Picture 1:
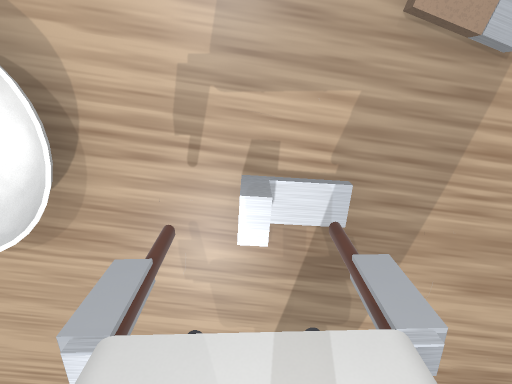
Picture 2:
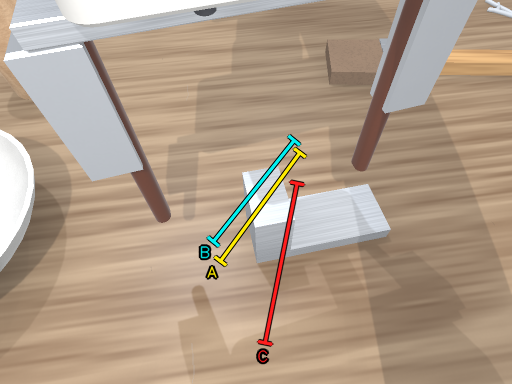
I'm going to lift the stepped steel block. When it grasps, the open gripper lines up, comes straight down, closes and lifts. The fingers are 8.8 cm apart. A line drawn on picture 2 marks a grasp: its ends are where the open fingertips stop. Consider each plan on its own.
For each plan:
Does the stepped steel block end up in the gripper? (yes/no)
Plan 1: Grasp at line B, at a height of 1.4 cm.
no
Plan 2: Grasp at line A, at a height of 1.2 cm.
no
